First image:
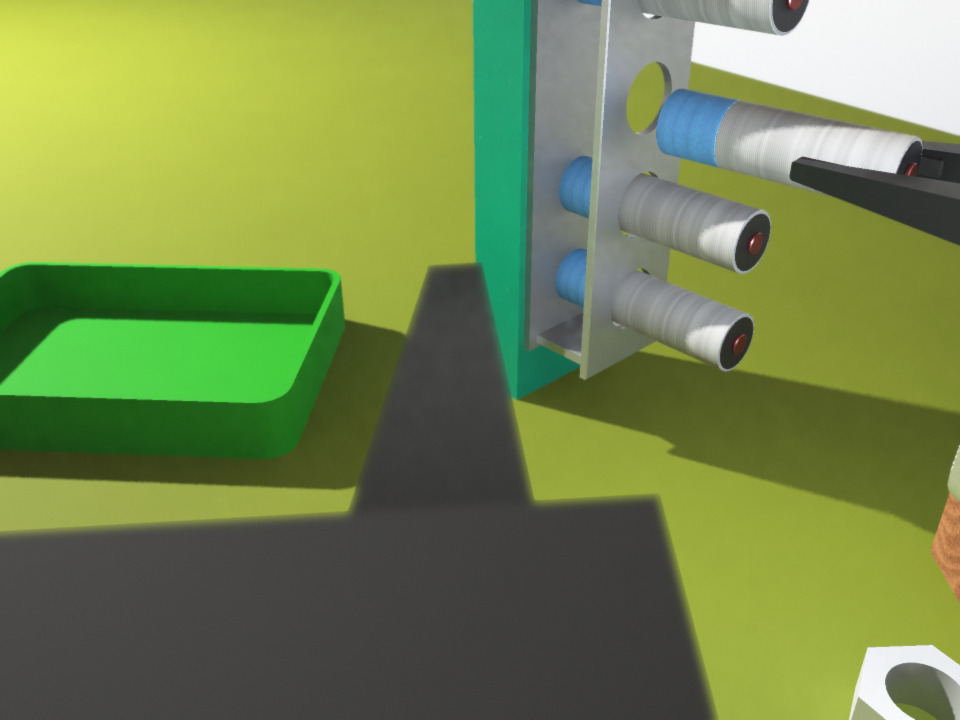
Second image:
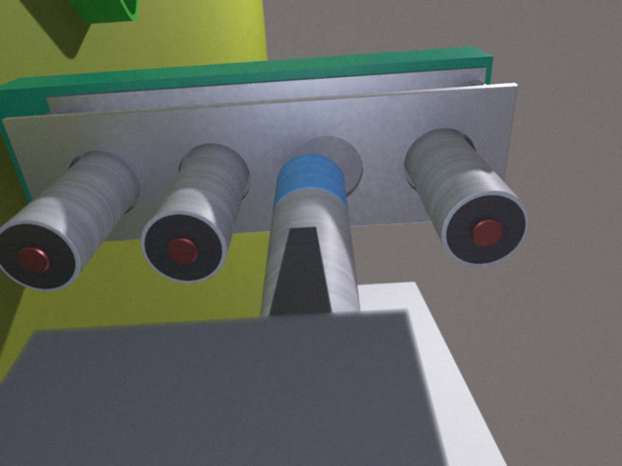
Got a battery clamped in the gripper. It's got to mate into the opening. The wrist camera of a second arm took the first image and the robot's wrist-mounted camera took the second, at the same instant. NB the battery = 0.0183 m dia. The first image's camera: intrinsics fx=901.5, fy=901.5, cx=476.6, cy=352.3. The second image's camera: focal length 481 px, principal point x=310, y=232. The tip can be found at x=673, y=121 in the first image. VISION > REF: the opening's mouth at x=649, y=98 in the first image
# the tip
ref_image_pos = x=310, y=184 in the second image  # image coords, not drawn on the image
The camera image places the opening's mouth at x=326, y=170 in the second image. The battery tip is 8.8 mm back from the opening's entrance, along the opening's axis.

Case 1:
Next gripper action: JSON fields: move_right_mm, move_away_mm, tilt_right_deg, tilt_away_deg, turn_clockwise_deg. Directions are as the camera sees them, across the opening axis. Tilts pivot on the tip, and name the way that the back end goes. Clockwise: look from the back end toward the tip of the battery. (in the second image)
{"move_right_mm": 4.6, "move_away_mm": 0.0, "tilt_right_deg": 1, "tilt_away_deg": -5, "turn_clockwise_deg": 0}
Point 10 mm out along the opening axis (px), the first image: x=678, y=105
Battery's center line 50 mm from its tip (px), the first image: x=846, y=161
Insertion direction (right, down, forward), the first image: [-0.67, -0.37, 0.64]
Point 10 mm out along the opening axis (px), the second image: x=328, y=184
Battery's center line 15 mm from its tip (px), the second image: x=310, y=214
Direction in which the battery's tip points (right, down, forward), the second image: [0.00, -0.56, 0.83]
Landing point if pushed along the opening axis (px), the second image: x=310, y=172
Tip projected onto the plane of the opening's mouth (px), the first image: x=648, y=115
